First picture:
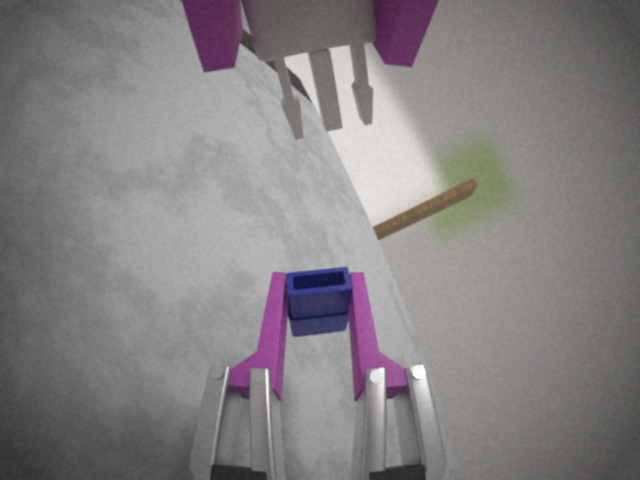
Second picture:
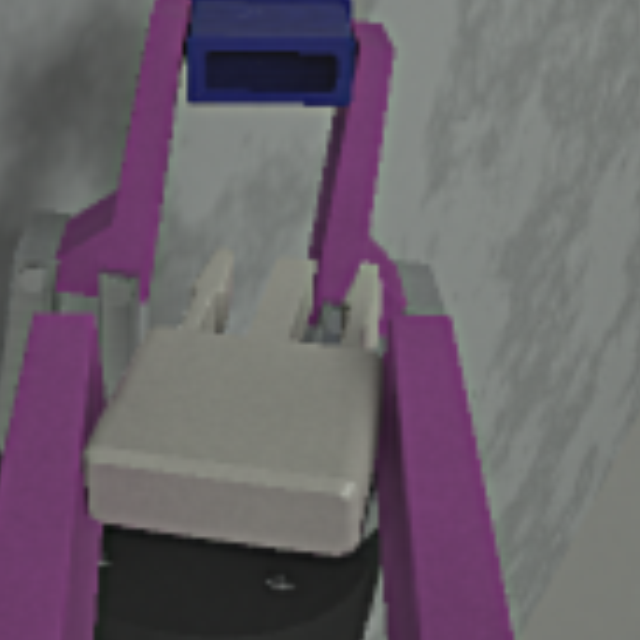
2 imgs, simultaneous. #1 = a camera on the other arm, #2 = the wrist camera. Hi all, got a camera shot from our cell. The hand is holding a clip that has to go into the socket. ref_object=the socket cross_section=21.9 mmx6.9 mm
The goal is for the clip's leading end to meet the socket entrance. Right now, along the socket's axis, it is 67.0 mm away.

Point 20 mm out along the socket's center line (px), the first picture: (319, 249)
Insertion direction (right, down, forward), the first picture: [-0.02, 0.67, 0.74]
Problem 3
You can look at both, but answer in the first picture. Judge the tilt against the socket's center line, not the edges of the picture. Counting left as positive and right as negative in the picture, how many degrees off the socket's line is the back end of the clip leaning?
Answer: 11°
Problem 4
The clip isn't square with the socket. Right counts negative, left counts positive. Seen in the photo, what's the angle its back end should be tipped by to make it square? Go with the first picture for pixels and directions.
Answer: -11°
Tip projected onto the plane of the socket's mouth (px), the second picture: (282, 79)
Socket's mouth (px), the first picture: (319, 280)
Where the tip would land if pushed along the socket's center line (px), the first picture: (324, 282)
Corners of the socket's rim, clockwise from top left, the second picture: (202, 51), (338, 52), (336, 92), (202, 91)
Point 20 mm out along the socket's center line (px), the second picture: (272, 116)
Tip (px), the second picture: (296, 278)
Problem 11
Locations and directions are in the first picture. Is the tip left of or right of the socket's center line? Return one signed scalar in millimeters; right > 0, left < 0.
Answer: 2.2
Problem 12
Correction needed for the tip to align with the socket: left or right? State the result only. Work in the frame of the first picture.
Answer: Left
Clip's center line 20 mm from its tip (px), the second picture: (263, 371)
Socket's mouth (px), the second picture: (270, 71)
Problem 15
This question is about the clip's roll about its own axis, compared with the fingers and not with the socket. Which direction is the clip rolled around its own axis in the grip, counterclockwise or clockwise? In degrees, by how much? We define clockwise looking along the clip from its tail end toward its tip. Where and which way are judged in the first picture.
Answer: 0 degrees
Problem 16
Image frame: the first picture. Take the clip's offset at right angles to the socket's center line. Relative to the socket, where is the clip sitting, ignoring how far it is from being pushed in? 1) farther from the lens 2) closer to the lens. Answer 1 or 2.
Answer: 2
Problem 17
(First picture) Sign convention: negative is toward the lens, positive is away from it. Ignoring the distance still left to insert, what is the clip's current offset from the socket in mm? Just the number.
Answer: -1.0
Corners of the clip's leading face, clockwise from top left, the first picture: (293, 130), (366, 115), (373, 124), (295, 140)
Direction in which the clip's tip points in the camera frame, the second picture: [0.18, -0.36, 0.91]
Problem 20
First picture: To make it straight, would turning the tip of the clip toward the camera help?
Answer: Yes
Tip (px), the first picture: (332, 126)
